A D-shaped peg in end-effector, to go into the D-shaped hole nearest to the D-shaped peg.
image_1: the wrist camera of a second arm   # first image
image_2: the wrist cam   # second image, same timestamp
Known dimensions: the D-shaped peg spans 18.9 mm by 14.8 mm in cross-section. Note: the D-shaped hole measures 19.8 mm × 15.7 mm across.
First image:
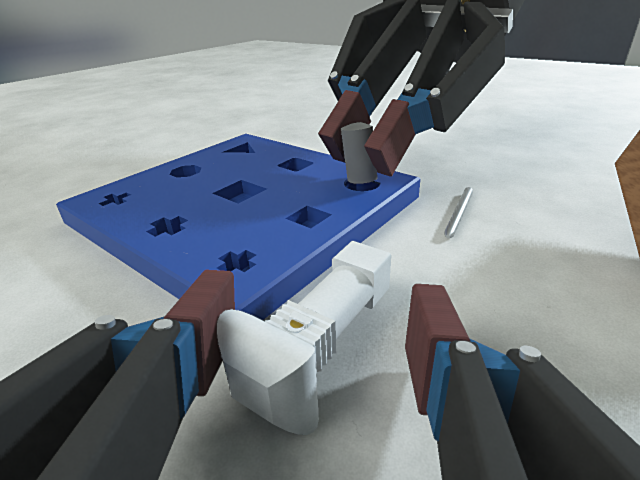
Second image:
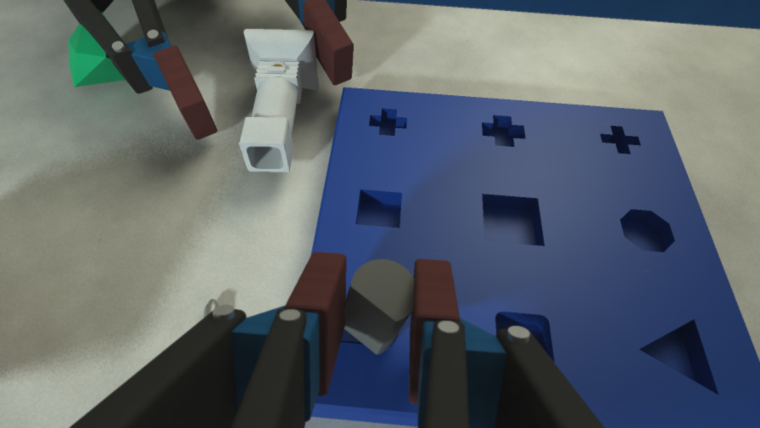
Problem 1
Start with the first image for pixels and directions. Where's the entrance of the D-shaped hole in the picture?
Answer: (362, 183)
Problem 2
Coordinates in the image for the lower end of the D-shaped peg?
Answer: (363, 177)
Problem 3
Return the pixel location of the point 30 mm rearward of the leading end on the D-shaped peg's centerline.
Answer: (357, 126)
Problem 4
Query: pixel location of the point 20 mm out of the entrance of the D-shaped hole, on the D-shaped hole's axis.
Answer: (362, 150)
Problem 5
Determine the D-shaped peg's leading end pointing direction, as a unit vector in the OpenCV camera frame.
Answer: [0.15, 0.88, 0.45]
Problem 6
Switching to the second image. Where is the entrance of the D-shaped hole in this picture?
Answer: (367, 325)
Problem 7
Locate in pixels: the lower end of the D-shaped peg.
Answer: (367, 327)
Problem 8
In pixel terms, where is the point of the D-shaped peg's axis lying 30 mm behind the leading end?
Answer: (384, 289)
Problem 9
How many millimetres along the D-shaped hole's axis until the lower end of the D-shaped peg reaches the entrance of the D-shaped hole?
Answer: 2.8 mm
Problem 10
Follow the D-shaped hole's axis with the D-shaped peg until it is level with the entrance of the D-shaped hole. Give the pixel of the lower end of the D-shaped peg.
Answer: (367, 330)
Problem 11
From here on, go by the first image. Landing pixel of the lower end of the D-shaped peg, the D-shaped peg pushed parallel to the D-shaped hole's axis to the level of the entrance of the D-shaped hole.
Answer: (363, 182)
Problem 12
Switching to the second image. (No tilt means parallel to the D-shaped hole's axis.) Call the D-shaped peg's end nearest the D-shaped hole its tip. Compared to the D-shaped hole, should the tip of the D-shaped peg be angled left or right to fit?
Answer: Right.
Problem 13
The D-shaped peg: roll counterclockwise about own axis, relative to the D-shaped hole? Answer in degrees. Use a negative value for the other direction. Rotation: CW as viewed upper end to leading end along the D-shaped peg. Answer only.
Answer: -32
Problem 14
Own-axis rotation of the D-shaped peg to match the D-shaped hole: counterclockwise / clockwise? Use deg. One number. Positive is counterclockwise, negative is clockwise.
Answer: 32
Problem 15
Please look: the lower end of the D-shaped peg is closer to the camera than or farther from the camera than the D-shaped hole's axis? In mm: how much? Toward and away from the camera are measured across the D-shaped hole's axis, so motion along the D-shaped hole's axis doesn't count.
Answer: Closer, 1.8 mm
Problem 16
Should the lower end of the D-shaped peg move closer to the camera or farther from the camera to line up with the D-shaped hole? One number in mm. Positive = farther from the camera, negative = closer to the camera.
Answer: 1.8
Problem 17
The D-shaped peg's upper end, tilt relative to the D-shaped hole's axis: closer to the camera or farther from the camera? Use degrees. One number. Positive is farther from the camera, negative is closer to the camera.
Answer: -1
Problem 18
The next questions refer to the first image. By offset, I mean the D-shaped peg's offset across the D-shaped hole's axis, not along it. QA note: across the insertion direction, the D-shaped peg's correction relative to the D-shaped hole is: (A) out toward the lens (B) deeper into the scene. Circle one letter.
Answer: A
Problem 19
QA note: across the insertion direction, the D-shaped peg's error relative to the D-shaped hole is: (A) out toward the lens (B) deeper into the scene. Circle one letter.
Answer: B
